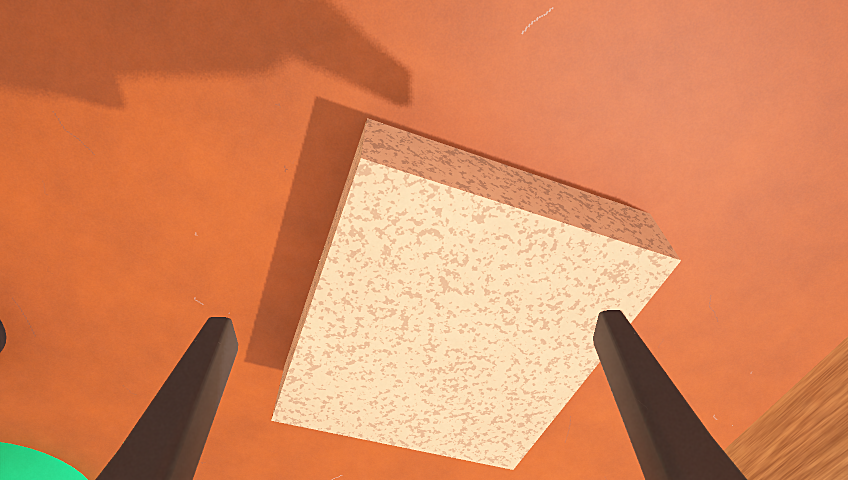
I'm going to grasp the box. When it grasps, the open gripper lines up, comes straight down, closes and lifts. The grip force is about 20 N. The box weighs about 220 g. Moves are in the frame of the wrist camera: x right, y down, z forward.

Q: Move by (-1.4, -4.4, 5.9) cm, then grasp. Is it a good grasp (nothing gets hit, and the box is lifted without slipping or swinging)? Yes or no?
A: No
